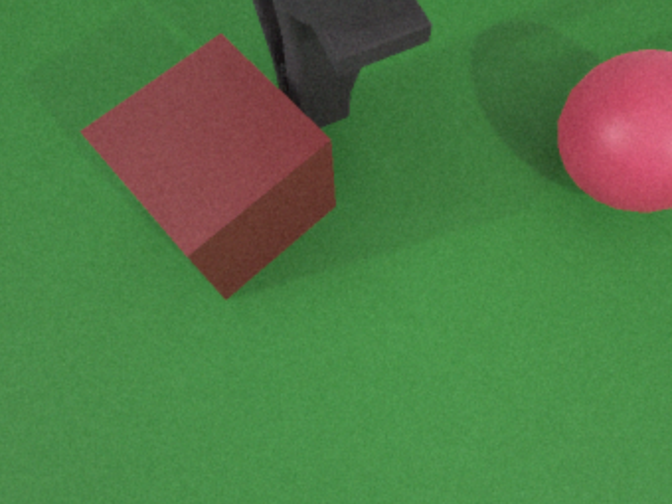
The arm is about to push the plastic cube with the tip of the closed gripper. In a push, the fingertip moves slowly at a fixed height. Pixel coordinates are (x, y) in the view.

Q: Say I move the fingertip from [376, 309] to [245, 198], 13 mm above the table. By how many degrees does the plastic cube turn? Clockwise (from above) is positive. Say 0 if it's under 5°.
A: 0
